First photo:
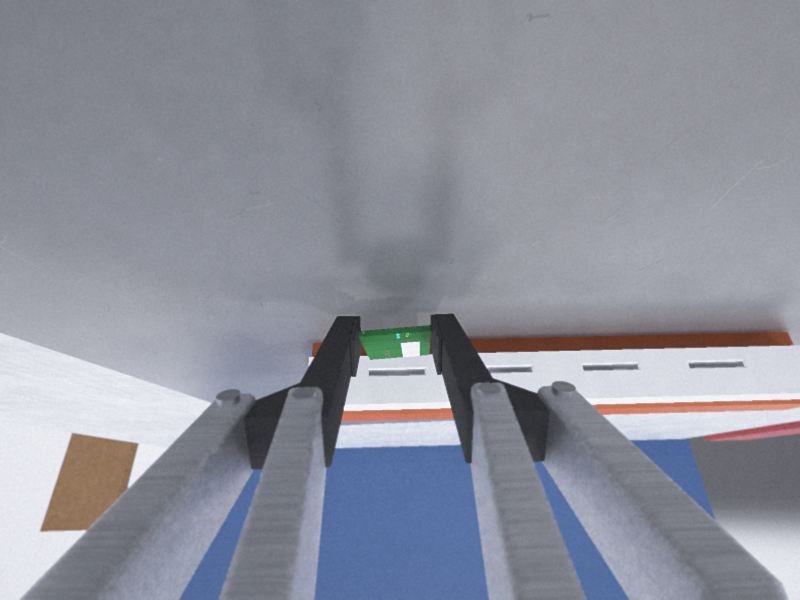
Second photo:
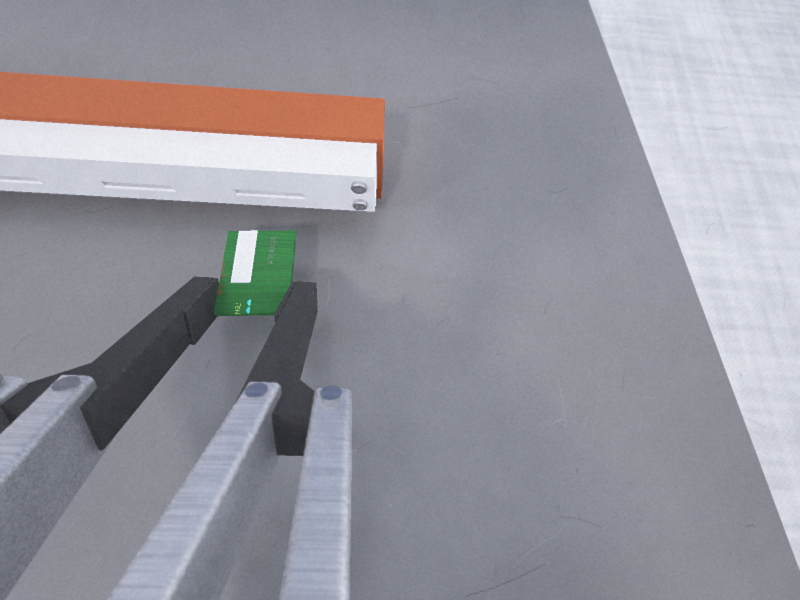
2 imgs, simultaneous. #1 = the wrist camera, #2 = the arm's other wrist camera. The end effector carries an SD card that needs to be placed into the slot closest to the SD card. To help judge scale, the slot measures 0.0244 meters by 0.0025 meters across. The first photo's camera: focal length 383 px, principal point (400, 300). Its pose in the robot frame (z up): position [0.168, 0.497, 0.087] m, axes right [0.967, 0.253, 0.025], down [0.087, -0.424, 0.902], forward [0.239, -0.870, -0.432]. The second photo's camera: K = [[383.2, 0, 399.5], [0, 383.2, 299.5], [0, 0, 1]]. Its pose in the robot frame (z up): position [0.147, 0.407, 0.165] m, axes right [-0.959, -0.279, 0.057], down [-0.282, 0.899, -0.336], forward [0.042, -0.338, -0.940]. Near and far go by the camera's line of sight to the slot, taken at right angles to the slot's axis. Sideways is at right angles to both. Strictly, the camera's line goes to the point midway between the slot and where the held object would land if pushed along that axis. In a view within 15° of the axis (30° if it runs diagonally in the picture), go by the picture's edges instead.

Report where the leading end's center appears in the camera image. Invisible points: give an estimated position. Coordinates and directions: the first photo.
(399, 355)
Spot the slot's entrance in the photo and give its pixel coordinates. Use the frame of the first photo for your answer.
(396, 371)
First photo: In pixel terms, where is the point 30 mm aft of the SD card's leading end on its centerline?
(395, 332)
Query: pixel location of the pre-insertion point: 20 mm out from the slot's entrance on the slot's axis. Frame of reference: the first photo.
(396, 358)
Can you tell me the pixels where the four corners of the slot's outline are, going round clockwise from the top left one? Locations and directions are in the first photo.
(368, 369), (424, 368), (424, 374), (368, 375)
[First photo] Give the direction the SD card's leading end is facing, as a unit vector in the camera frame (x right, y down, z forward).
[0.05, 0.38, 0.92]
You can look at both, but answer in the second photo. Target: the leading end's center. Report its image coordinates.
(262, 231)
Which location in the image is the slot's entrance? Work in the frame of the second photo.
(269, 194)
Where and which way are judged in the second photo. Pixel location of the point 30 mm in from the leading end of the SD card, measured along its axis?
(252, 309)
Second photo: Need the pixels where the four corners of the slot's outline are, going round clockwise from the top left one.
(234, 190), (302, 194), (303, 198), (236, 194)
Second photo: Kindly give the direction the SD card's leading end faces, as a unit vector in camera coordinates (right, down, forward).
[-0.02, -0.92, 0.38]
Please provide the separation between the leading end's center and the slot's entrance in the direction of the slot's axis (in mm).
14 mm
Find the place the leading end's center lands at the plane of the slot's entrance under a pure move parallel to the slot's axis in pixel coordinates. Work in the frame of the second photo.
(268, 199)
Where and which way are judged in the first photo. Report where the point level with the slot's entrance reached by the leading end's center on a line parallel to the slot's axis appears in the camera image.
(399, 364)
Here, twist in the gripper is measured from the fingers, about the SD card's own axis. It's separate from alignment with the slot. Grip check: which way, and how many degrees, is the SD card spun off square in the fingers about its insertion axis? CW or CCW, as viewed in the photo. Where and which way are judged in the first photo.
CCW 3°
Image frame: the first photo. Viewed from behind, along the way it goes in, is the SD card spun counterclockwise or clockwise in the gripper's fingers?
counterclockwise
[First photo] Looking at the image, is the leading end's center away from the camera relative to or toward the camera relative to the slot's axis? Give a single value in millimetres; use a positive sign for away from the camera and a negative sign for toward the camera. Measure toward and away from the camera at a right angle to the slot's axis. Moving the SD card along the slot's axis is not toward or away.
3
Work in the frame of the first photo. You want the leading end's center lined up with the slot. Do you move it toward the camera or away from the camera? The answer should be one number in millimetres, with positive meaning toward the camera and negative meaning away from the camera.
3
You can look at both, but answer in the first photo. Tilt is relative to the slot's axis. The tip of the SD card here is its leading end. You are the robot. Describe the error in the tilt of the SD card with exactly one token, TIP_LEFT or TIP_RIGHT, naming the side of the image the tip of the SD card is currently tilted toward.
TIP_RIGHT
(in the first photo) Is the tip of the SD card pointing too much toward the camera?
No
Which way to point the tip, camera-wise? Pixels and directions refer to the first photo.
Toward the camera.
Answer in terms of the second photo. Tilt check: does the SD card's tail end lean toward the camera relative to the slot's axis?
Yes
